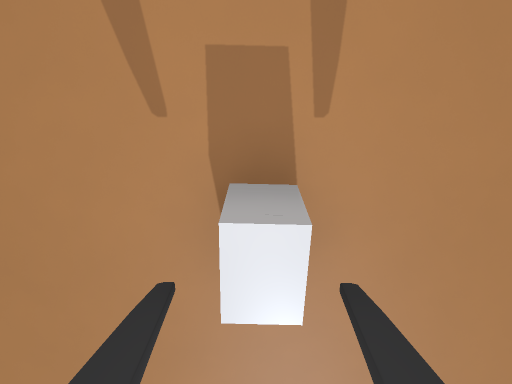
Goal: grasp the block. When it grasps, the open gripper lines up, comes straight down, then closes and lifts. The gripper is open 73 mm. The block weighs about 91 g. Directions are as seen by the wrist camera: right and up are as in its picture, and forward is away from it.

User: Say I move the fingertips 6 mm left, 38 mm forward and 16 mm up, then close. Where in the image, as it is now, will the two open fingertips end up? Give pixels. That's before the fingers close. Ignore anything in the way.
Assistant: (181, 236) and (310, 237)

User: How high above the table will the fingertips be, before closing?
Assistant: 10 mm

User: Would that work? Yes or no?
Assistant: Yes

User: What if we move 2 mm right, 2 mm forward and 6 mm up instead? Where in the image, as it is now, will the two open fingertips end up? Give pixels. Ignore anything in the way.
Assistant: (180, 272) and (342, 273)

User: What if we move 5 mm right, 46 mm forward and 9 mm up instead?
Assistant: (204, 247) and (327, 248)
